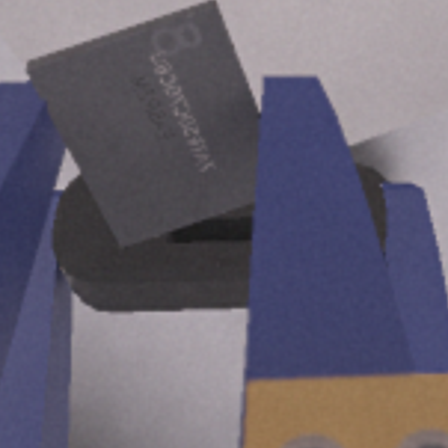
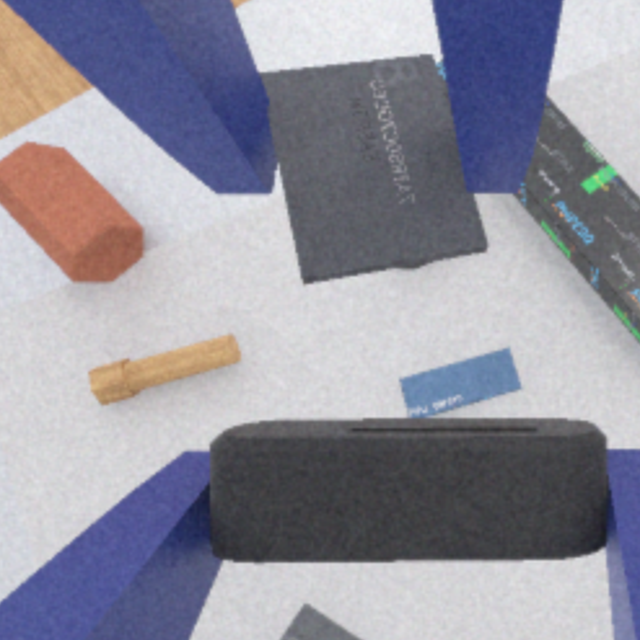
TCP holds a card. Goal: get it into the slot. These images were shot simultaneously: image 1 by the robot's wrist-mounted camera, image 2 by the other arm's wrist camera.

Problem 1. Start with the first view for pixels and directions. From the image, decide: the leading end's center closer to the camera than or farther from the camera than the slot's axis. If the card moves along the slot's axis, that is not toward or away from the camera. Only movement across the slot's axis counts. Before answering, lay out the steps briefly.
The first view: leading end at [205, 214], slot at [248, 229]
The second view: leading end at [398, 265], slot at [443, 429]
Let g be the gap along the axis, d the offset away from the first view's camera, and s the offset to the right in the first view
s ≈ -6.0 mm
In the first view it looks 2.7 mm out along the axis: 0.37 g + 0.93 d + 0.05 s = 2.7
In the second view it looks 21.3 mm out along the axis: 0.99 g + 0.15 d + 0.01 s = 21.3
Solving: g = 22.4 mm, d = -5.7 mm
Final answer: closer
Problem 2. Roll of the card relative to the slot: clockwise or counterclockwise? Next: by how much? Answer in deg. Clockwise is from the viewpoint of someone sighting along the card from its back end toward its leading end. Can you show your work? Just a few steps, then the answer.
Across its leading end, its midline runs from [121, 243] to [287, 185]
Matched to the slot, that would run from [123, 230] to [288, 198]
So it's rolled about 12° counterclockwise
Final answer: 12° counterclockwise
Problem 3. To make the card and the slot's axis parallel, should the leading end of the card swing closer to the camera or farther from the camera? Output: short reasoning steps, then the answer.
Leading end at [205, 214]
30 mm back along its center line: [127, 45]
If it were straight, that would be at [186, 110]
The difference has a component of 86.5 px farther from the camera
At about 7.31 px/mm, that's 86.5 / 7.31 = 11.8 mm
Its back end leans asin(11.8 / 30) = 23° that way, so its leading end points closer to the camera
Final answer: farther
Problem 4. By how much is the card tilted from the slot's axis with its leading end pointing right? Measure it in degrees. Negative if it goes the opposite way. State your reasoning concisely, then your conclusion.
Leading end at [205, 214]
30 mm back along its center line: [127, 45]
If it were straight, that would be at [186, 110]
The difference has a component of 54.7 px left
At about 8.67 px/mm, that's 54.7 / 8.67 = 6.3 mm
Its back end leans asin(6.3 / 30) = 12° that way, so its leading end points right
Final answer: 12
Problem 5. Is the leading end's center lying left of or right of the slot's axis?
left
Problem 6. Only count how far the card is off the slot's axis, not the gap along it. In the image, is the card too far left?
Yes
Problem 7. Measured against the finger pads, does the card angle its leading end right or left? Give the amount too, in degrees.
15° right
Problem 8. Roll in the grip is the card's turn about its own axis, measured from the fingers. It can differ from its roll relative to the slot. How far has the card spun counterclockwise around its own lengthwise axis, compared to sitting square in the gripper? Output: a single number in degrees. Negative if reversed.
9
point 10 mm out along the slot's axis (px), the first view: [246, 204]
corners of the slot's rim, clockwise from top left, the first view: [168, 219], [327, 215], [328, 238], [166, 243]
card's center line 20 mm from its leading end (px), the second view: [366, 136]
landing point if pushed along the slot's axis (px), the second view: [399, 437]
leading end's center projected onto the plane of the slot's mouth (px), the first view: [215, 271]
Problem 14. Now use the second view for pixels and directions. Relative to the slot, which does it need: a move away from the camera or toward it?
away
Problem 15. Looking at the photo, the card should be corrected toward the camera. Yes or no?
No
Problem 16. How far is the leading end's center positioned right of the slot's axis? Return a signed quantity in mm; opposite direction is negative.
-5.9
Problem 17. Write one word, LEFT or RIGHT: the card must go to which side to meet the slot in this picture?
RIGHT
